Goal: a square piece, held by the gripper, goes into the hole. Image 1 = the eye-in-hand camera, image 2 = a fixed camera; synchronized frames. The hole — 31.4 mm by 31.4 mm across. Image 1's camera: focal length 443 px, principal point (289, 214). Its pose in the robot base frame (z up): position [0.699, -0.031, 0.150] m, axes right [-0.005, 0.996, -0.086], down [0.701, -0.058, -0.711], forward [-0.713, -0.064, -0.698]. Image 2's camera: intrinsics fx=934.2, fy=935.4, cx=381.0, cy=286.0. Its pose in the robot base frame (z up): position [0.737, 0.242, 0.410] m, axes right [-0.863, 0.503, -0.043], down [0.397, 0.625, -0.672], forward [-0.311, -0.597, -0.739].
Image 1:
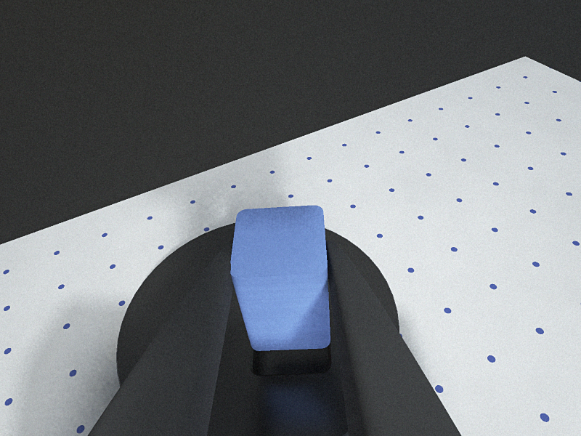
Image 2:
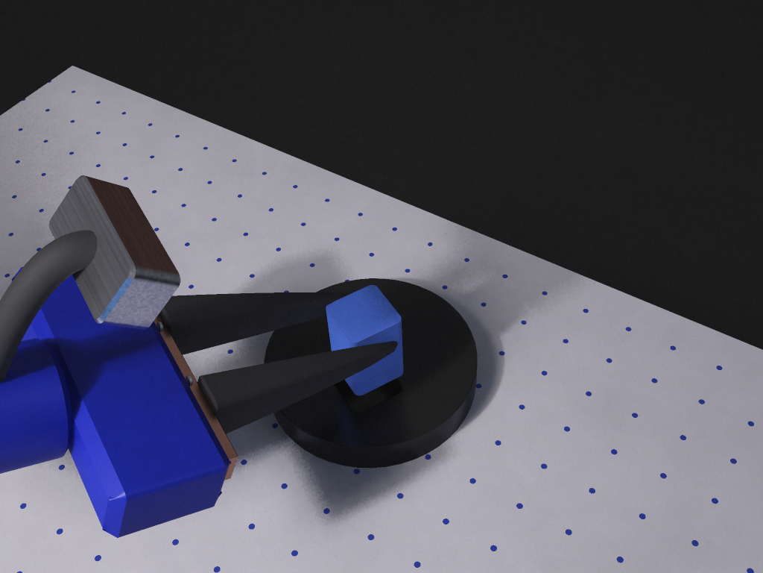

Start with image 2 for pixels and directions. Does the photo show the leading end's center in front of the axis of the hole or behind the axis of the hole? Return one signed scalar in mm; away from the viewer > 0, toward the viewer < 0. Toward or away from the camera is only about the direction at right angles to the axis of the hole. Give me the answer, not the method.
-0.7
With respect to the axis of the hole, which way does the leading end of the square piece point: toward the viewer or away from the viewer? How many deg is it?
0 degrees
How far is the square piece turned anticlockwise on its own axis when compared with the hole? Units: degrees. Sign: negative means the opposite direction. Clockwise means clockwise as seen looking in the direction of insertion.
0
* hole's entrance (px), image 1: (290, 337)
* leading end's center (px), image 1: (290, 314)
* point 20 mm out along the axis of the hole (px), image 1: (286, 311)
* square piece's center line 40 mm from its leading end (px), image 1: (280, 249)
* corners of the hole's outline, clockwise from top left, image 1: (256, 307), (325, 304), (329, 371), (251, 374)
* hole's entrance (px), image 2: (366, 382)
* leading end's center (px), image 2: (367, 366)
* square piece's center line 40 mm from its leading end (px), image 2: (363, 319)
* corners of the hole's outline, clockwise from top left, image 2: (329, 375), (376, 352), (404, 389), (355, 414)
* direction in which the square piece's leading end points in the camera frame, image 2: [0.04, 0.67, 0.74]
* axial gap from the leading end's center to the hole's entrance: 15.5 mm
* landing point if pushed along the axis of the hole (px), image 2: (369, 383)
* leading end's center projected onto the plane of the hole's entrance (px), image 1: (293, 334)
